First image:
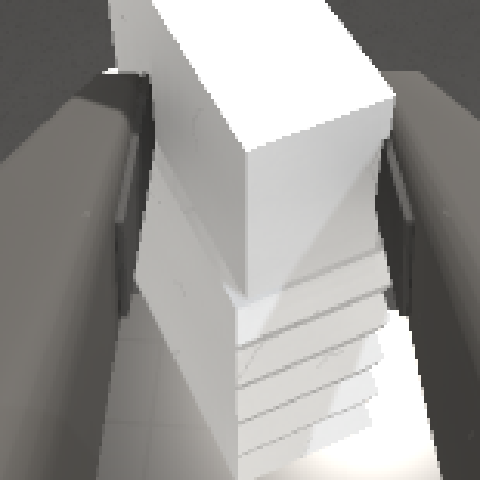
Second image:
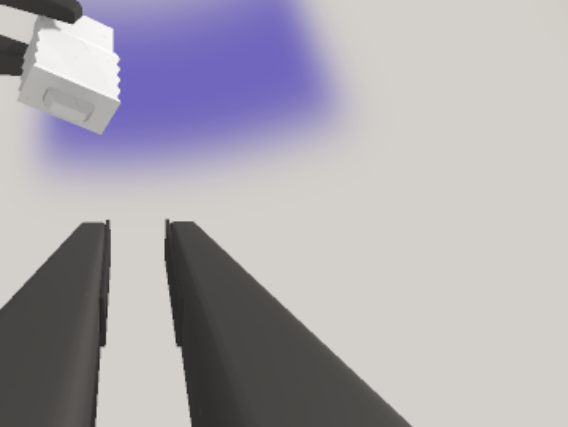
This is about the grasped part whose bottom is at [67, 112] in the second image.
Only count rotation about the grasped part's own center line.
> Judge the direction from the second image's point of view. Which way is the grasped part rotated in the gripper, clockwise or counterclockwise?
clockwise
